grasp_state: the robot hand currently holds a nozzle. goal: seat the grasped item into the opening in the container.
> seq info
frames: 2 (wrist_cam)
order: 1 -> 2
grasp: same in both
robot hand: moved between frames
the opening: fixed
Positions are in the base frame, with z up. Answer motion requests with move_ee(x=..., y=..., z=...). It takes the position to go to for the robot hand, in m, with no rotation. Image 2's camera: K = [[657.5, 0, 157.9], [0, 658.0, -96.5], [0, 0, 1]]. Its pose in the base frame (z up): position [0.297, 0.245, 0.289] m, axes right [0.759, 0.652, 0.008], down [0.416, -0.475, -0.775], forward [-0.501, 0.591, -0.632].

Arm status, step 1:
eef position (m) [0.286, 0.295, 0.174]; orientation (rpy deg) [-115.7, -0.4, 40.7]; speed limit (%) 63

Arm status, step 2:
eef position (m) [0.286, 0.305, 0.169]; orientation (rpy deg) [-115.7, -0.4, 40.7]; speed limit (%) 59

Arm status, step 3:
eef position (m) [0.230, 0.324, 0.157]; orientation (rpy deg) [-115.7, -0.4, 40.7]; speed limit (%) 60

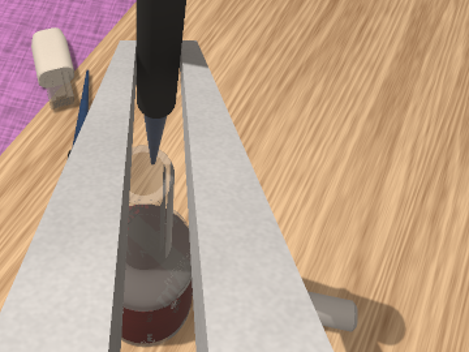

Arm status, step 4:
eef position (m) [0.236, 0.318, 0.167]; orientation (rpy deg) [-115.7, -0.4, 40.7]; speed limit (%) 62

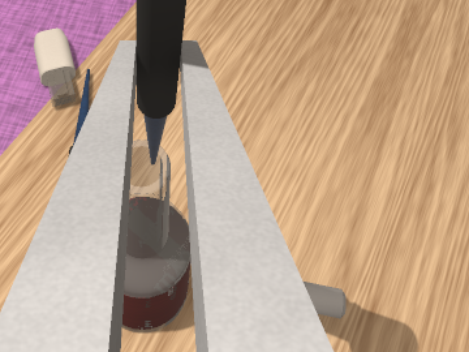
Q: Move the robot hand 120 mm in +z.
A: move_ee(x=0.236, y=0.318, z=0.287)

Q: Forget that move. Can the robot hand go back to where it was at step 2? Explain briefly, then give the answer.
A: Now at [0.236, 0.318, 0.167]
Move by [0.050, -0.013, 0.002]
x: 0.236 + 0.050 = 0.286
y: 0.318 - 0.013 = 0.305
z: 0.167 + 0.002 = 0.169
=> move_ee(x=0.286, y=0.305, z=0.169)
